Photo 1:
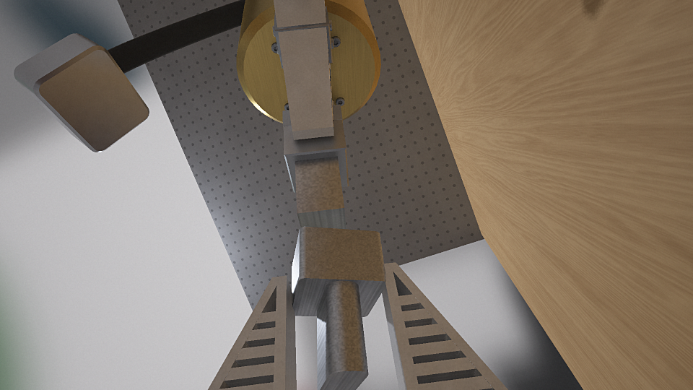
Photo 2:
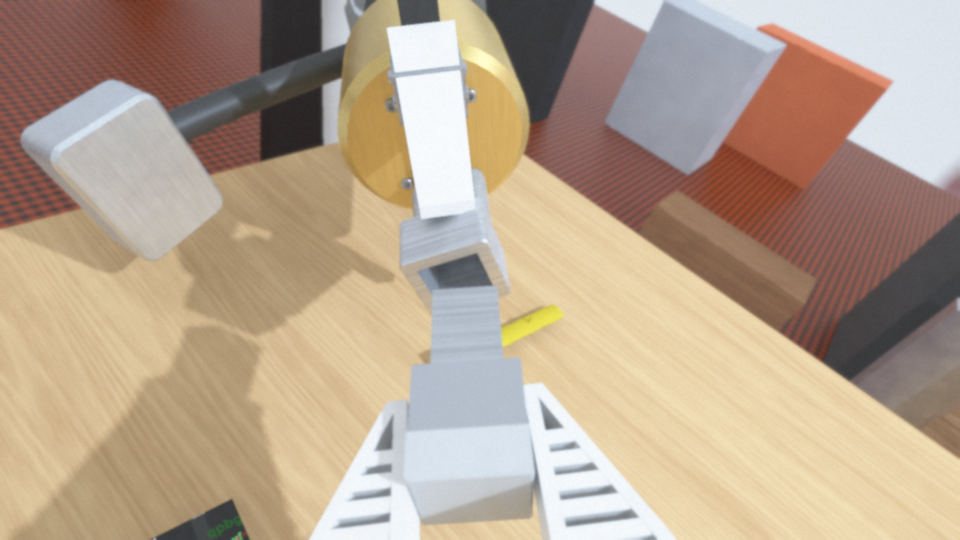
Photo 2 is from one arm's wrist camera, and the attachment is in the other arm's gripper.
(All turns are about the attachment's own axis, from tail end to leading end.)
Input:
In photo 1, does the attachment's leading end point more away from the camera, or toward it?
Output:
away

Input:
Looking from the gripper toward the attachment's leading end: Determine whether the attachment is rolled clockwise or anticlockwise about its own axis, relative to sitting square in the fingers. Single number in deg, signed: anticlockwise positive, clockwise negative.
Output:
-15

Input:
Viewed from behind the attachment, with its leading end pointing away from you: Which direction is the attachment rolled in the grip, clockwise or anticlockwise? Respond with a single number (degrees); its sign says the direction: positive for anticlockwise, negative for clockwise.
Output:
-15

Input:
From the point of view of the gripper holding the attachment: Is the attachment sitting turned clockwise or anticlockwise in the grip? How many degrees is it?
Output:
clockwise, 15 degrees

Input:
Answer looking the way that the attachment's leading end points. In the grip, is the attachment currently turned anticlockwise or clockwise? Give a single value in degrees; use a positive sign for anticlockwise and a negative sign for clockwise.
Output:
-15
